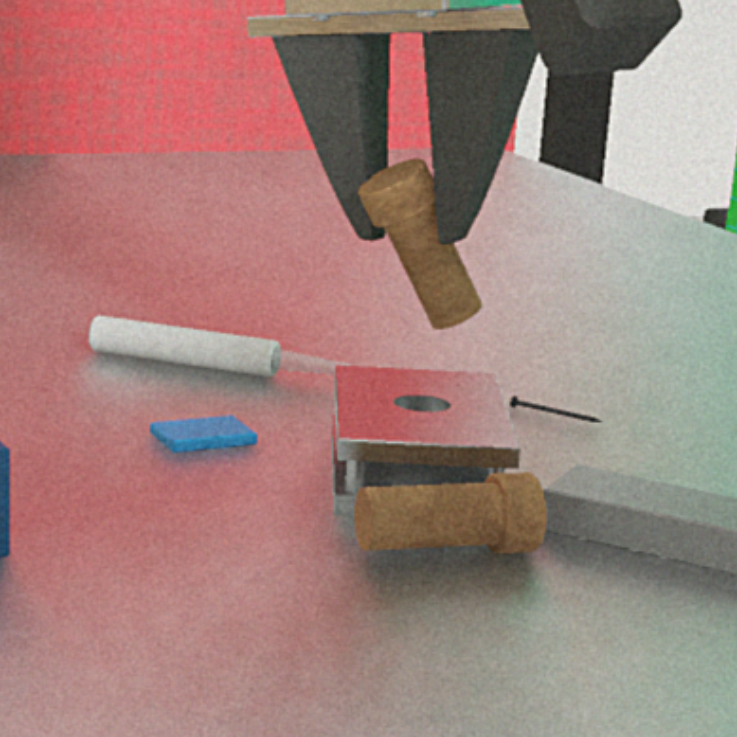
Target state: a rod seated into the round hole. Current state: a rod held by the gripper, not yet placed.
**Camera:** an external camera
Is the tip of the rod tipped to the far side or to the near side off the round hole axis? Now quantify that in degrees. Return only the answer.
8° to the far side

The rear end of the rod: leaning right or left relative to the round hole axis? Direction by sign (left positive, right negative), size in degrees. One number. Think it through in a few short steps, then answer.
Tip at [457, 314]
30 mm back along its center line: [415, 227]
If it were straight, that would be at [465, 215]
The difference has a component of 48.6 px left
At about 3.42 px/mm, that's 48.6 / 3.42 = 14.2 mm
Its rear end leans asin(14.2 / 30) = 28° that way, so its tip points right
Answer: 28

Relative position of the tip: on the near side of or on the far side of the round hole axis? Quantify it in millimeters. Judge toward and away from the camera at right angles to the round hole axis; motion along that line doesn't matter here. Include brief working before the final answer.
Tip at [457, 314], round hole at [422, 403]
Gap along the axis ≈ 23.2 mm
Pushed straight in, it lands at [450, 389]
Its miss has a component of 16.2 px to the far side
Scale that way ≈ 0.96 px/mm
Offset = 16.2 / 0.96 = 16.9 mm
Answer: 16.9 mm to the far side

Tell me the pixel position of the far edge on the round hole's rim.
[423, 395]

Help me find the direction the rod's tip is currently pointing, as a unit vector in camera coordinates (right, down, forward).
[0.43, 0.82, 0.37]
